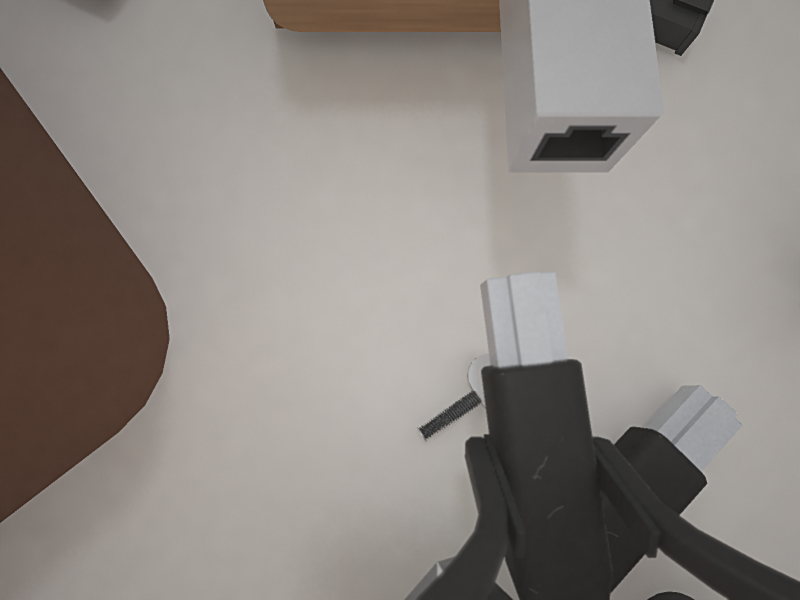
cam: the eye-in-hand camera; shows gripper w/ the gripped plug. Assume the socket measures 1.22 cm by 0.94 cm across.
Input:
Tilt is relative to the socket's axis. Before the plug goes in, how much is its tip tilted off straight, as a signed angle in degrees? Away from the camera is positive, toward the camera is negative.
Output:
-8°

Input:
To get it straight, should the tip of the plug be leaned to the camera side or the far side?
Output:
Lean it 8° to the far side.

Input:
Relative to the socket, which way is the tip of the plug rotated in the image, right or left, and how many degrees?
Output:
Left, 4 degrees

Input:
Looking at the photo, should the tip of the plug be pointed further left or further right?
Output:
It should be pointed further right.

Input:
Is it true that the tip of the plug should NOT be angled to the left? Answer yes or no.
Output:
yes

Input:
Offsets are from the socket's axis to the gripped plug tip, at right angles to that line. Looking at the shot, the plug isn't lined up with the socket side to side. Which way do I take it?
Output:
Right

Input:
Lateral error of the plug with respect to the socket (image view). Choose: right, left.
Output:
Left

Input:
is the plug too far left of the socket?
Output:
yes
